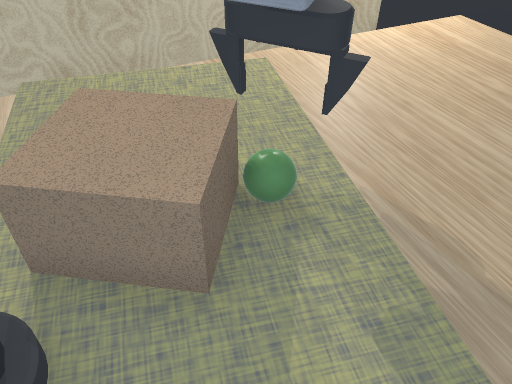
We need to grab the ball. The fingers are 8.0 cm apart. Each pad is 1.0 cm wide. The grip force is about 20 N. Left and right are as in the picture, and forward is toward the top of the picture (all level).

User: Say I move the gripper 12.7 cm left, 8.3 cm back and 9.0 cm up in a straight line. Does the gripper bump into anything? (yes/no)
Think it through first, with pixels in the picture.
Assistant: Path of the gripper's tip: (282, 102) to (95, 37)
Height above the table: 4.9 cm to 13.9 cm
Nothing is in the way.
Answer: no
